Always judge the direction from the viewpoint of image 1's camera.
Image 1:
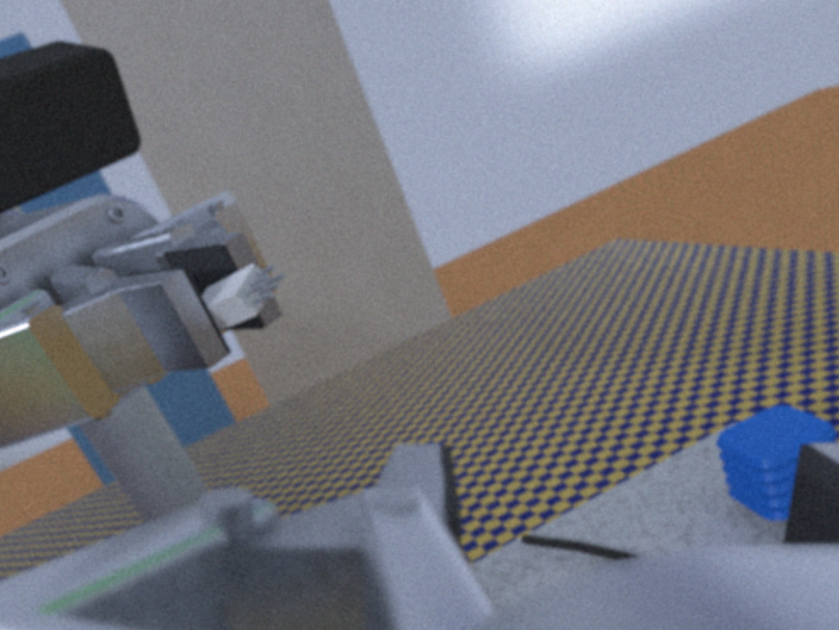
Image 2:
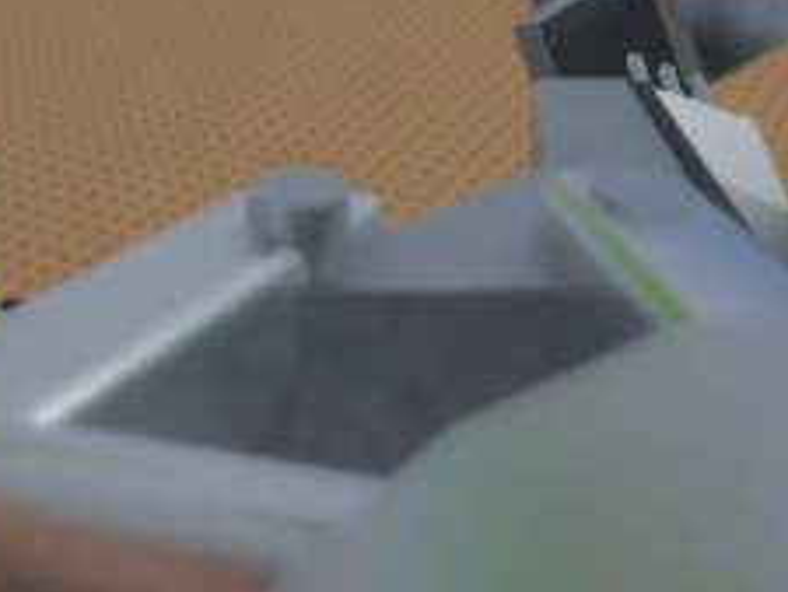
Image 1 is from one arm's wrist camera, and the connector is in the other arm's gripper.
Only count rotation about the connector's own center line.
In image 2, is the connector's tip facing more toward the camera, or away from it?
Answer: Away
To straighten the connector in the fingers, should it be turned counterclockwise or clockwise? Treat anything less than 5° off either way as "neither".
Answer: Clockwise
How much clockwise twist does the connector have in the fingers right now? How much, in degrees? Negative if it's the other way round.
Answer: -20
